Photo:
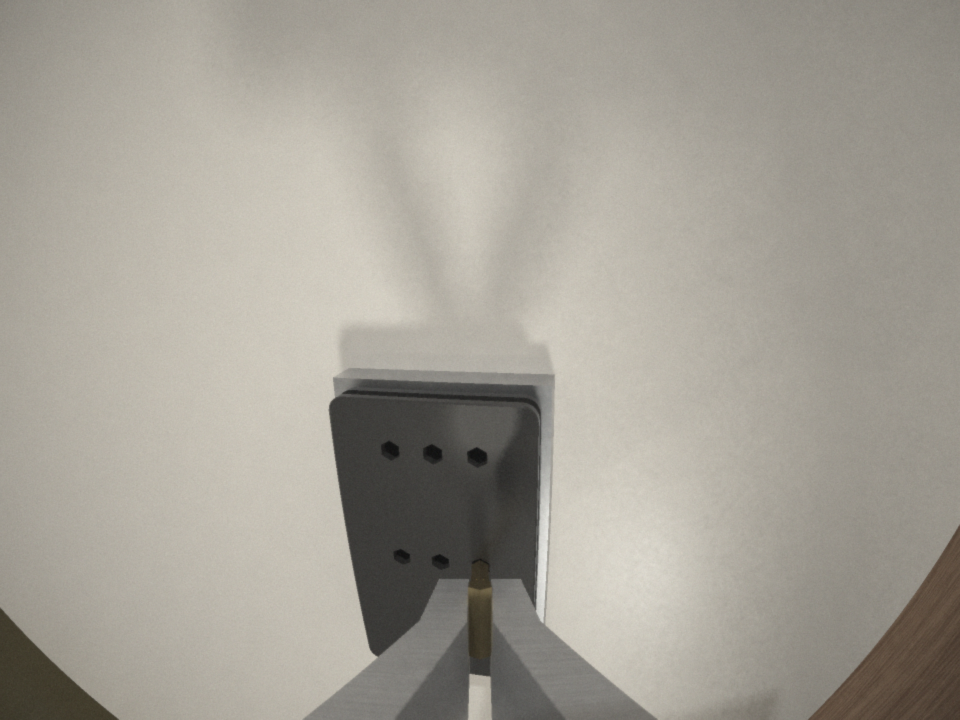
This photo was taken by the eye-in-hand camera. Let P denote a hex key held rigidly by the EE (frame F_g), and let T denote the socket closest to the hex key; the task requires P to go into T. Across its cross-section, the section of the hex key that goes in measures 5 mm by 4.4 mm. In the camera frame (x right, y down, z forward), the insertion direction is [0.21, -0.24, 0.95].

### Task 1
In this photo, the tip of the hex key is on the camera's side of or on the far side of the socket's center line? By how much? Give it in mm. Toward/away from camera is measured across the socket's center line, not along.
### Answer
0.0 mm

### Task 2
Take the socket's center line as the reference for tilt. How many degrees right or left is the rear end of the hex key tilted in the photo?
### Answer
7° right.

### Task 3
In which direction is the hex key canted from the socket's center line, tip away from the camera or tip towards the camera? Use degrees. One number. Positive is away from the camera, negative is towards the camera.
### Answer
17

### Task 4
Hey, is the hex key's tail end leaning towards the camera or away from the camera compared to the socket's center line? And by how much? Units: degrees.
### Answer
17 degrees towards

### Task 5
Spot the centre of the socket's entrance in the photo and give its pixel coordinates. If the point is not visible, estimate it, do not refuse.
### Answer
(480, 566)

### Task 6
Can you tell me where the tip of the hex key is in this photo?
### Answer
(480, 568)

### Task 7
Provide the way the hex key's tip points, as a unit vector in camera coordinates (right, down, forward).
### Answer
[0.00, 0.00, 1.00]

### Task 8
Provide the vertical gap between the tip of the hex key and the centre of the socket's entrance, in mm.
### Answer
0.8

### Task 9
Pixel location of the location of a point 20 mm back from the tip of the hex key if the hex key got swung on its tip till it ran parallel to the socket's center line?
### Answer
(462, 618)

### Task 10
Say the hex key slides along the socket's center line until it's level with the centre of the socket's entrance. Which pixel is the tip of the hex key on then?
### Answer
(480, 566)
